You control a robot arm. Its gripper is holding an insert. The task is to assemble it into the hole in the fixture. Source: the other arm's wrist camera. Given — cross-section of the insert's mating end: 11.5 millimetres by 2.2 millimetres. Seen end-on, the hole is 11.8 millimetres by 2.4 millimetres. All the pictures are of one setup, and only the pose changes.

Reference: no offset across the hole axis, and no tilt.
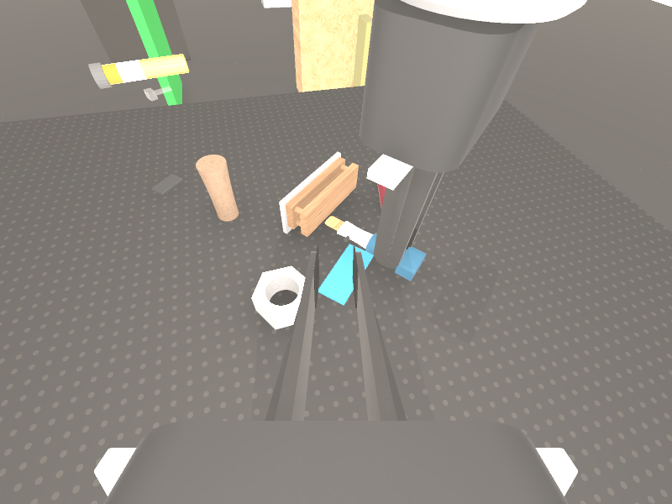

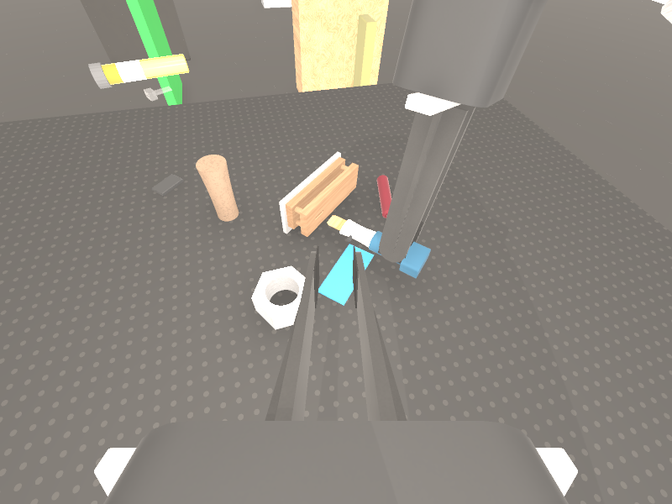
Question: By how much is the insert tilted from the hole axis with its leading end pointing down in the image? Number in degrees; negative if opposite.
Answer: +2
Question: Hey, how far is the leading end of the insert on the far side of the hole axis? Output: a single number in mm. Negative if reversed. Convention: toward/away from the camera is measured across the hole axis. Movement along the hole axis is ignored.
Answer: -1.4
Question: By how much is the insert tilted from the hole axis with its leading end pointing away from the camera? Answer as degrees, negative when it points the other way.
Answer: +2

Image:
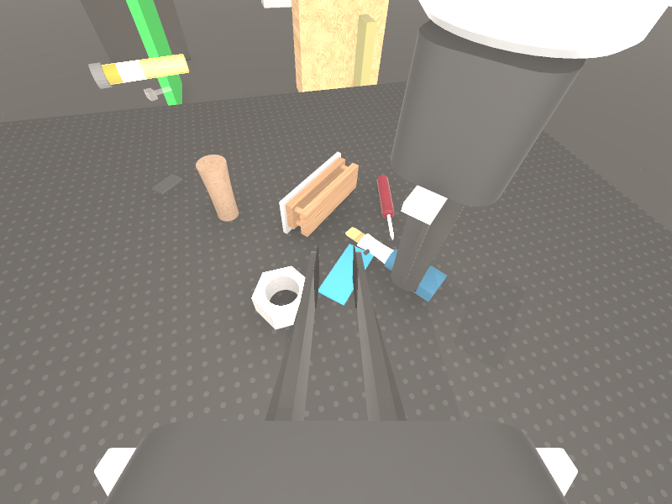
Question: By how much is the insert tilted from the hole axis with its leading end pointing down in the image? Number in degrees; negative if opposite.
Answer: -5
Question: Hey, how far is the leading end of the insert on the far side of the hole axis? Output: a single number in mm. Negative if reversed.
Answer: +3.3
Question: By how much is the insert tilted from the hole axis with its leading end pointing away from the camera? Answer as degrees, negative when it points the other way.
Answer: +3

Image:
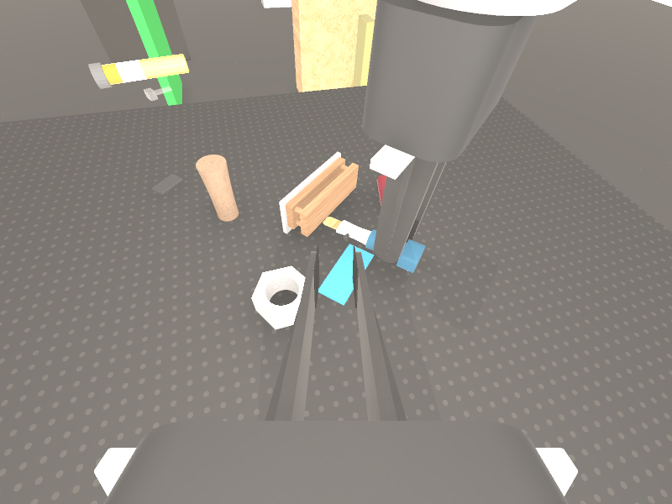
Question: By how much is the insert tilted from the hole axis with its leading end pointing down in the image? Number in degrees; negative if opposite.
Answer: +5
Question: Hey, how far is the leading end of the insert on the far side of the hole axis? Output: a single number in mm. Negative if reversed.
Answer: +1.4
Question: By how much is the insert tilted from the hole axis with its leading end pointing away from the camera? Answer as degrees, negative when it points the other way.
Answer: -1

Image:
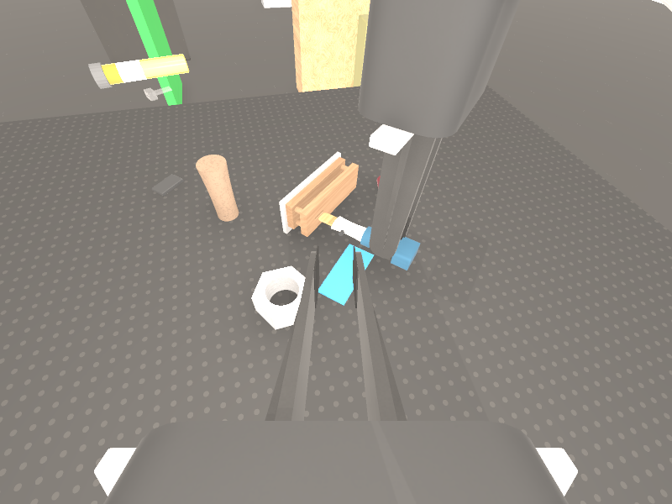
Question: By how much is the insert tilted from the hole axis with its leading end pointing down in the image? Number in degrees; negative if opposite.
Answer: +4
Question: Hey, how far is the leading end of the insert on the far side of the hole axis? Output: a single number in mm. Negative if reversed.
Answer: 0.0
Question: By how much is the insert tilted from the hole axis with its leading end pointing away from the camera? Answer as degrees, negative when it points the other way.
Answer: -1

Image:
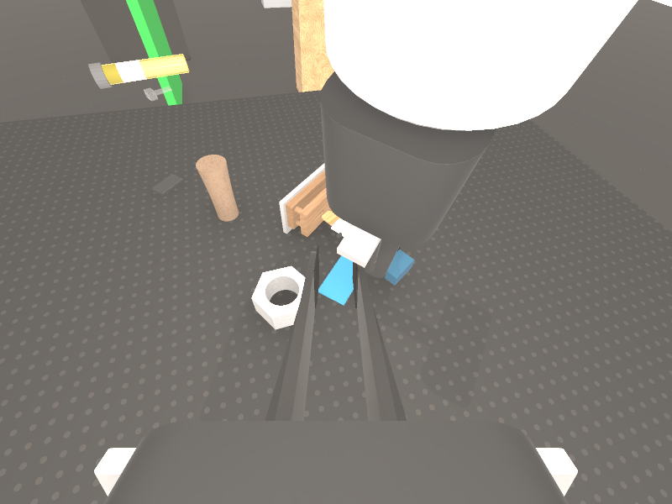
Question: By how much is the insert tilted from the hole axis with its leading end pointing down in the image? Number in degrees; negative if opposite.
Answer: -8
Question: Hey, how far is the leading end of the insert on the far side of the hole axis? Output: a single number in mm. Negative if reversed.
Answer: +2.4
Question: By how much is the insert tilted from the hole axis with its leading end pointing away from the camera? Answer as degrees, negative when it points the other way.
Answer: +5

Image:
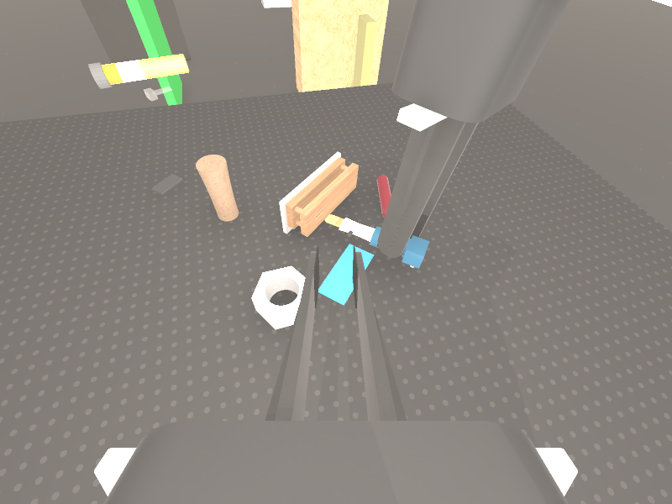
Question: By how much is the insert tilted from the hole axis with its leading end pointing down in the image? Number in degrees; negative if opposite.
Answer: +6
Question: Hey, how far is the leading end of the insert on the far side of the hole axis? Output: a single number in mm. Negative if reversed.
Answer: -2.9
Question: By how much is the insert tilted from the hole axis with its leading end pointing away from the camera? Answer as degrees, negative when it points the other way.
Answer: -5

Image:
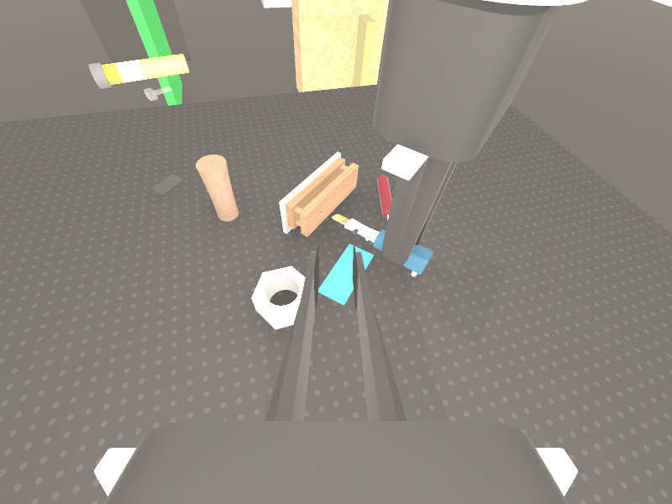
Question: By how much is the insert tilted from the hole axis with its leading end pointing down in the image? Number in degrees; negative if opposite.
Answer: 0
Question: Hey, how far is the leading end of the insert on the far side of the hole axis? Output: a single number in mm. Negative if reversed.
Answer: -0.5
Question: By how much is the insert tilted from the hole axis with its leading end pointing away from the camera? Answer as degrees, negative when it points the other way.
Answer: 0
